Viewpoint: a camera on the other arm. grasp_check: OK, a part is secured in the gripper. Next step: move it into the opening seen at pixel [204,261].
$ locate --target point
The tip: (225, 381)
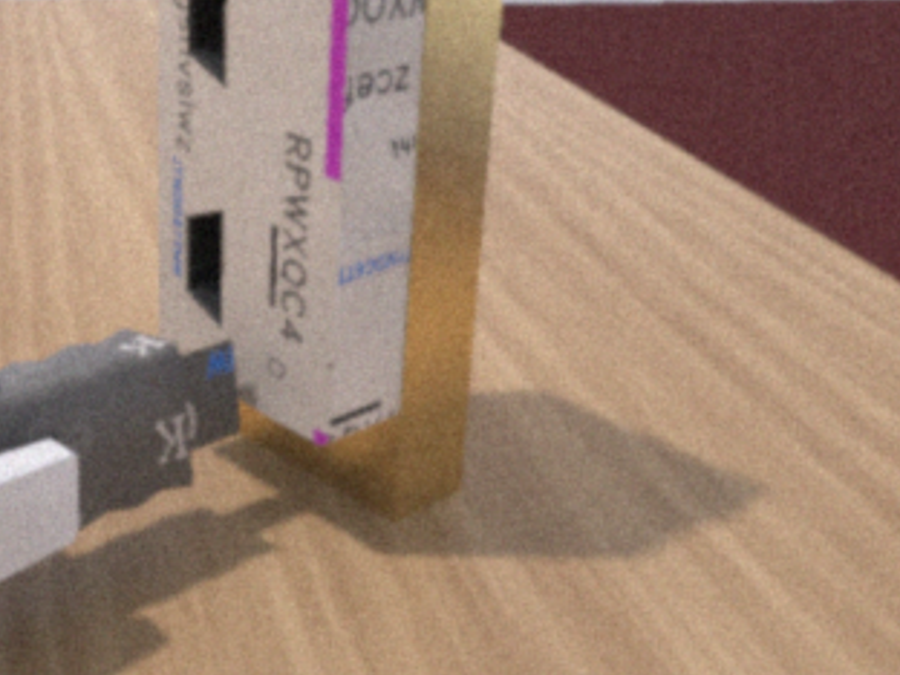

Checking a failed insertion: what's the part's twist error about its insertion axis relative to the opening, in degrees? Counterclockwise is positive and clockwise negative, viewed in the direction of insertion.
10.3°
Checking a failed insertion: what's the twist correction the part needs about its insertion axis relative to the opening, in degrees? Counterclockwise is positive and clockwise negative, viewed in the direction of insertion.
-10.3°
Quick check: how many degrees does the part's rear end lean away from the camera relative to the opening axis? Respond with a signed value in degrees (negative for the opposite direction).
0.0
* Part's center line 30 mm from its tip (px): (93, 428)
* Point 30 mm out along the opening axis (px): (72, 299)
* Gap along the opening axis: 3.2 mm
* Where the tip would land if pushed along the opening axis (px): (238, 377)
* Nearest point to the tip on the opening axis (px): (190, 265)
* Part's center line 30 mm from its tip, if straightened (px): (93, 428)
